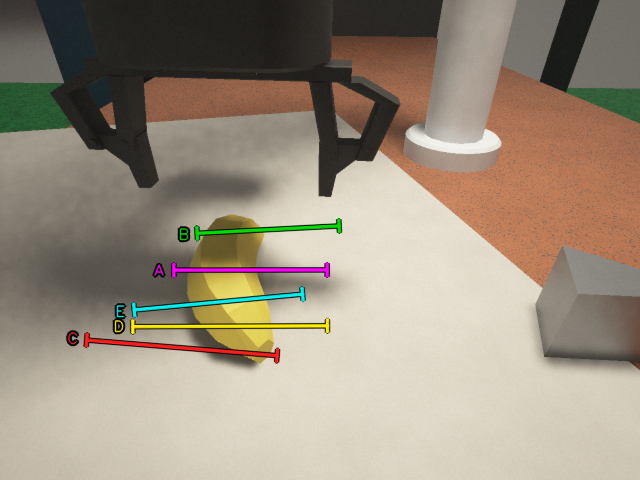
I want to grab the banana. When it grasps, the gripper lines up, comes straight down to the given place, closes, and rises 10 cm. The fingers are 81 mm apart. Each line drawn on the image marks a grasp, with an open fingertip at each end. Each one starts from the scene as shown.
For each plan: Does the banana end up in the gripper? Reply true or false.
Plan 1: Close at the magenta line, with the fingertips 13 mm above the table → true
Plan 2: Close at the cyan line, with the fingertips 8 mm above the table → true
